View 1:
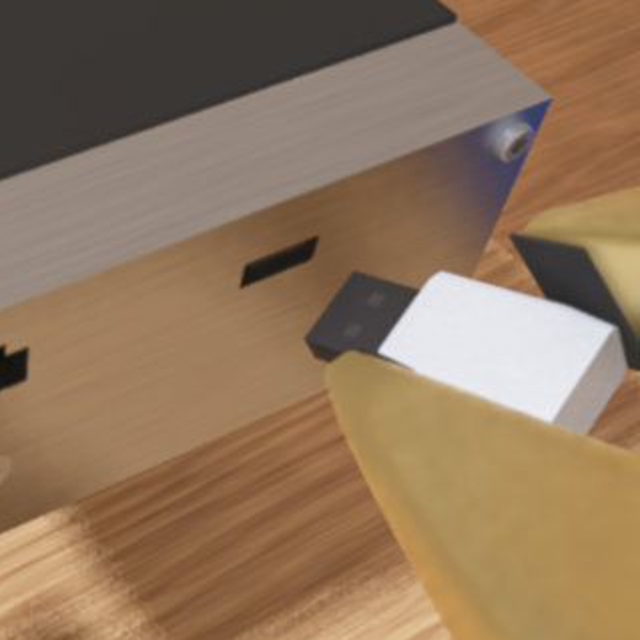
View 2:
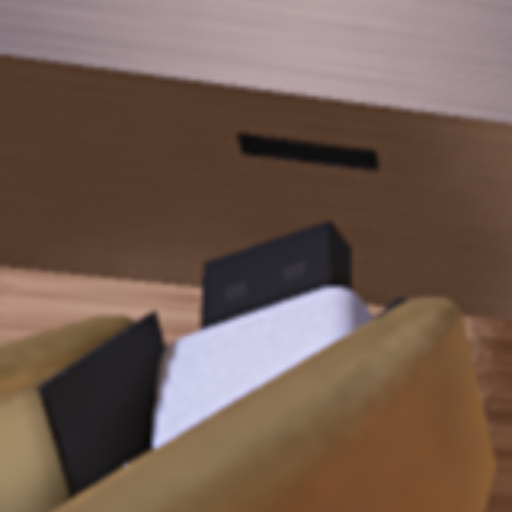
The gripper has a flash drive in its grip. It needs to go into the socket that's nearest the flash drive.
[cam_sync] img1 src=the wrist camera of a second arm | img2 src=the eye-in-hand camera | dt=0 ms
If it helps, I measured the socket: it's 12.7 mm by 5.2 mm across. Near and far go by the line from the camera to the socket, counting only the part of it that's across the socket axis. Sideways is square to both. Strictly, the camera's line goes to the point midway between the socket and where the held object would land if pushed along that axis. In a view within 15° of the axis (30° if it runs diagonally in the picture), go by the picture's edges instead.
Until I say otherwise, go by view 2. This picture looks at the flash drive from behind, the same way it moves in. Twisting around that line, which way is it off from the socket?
Counterclockwise.

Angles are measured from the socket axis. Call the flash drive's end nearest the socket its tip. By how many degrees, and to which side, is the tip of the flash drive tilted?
9° to the left

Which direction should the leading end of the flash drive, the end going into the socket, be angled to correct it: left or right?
right

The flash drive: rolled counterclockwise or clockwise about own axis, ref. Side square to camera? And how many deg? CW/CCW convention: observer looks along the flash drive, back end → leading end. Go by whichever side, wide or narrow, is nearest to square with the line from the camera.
27 degrees counterclockwise

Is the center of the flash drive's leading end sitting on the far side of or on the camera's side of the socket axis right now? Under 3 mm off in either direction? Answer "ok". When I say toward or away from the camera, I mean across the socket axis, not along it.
ok

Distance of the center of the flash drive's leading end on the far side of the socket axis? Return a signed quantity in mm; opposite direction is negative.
-1

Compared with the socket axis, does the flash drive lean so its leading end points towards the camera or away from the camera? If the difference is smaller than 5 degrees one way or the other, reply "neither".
away
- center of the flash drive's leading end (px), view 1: [333, 313]
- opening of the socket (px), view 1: [279, 262]
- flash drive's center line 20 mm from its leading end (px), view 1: [469, 358]
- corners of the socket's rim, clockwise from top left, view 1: [244, 264], [320, 234], [312, 260], [238, 290]
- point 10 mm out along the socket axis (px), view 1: [323, 310]
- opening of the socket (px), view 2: [309, 152]
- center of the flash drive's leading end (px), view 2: [278, 254]
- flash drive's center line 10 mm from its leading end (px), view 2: [277, 328]
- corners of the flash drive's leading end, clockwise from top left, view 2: [201, 261], [330, 217], [353, 247], [226, 291]
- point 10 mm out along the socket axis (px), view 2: [285, 243]
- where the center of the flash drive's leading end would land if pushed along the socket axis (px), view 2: [307, 147]
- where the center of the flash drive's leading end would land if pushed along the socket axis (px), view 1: [280, 256]
